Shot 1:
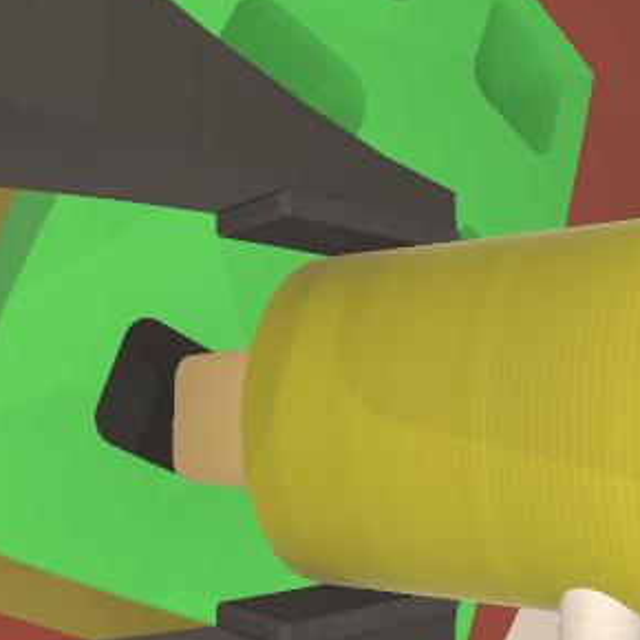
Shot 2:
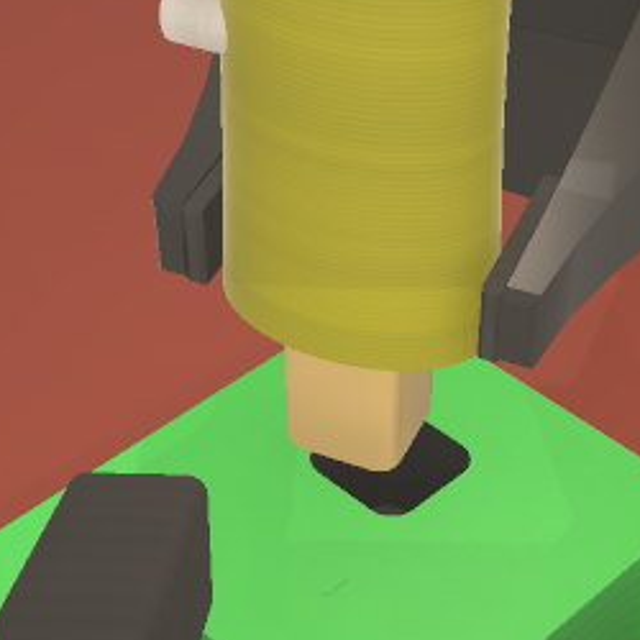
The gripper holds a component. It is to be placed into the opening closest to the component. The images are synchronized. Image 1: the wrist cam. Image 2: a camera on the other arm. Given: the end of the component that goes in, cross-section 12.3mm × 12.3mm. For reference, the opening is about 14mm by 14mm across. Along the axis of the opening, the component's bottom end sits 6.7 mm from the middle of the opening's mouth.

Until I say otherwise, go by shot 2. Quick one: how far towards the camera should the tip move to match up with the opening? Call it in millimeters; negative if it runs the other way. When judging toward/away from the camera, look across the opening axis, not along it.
-2
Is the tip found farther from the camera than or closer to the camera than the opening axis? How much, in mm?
closer, 2 mm
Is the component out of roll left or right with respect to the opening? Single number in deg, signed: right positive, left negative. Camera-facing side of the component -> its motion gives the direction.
+21
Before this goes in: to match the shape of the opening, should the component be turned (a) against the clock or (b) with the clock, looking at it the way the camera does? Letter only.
b
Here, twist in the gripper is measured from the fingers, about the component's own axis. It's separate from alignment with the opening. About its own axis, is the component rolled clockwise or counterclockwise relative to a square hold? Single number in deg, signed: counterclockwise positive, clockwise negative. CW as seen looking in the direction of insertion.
-2
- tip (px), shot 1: [223, 419]
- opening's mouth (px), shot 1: [165, 397]
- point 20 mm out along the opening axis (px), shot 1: [284, 391]
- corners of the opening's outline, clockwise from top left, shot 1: [135, 307], [236, 365], [195, 483], [86, 433]
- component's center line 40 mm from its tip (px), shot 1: [581, 419]
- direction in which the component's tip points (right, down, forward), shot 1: [-0.70, 0.00, 0.71]
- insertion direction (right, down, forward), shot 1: [-0.70, 0.00, 0.71]
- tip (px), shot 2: [360, 423]
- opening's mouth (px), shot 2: [390, 458]
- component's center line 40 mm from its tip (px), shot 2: [361, 75]
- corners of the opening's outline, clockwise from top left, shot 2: [298, 458], [388, 396], [482, 458], [392, 525]
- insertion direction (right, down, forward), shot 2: [-0.05, 0.65, 0.76]
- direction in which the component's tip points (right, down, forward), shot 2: [-0.05, 0.65, 0.76]
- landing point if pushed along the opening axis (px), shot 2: [360, 469]
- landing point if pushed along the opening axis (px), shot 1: [188, 419]
